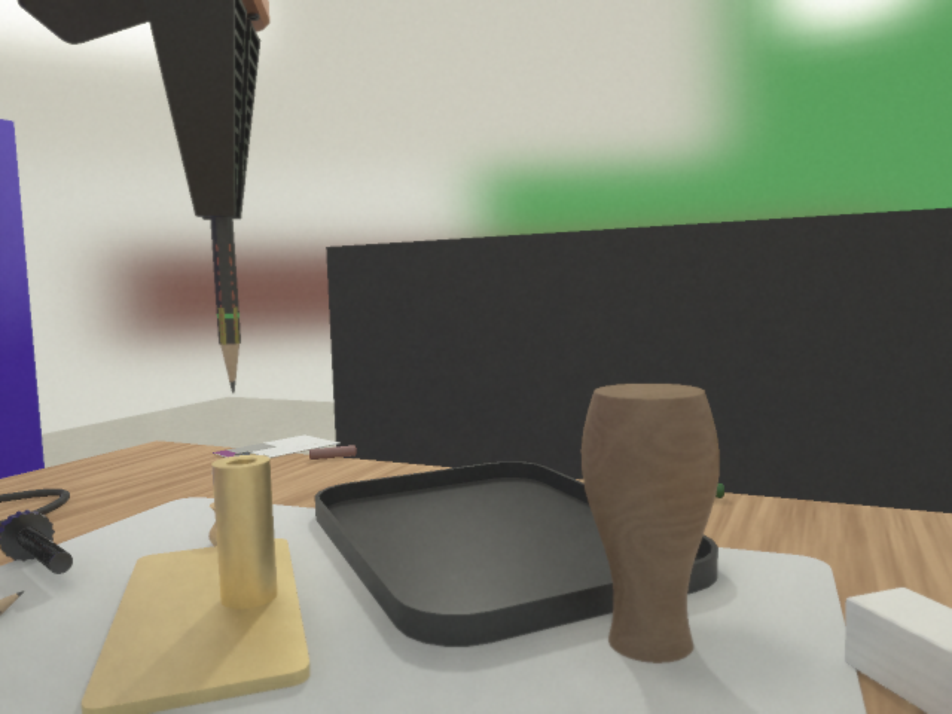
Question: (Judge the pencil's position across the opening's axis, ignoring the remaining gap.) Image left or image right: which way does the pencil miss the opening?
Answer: Image left
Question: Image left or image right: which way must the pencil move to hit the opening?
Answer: Image right
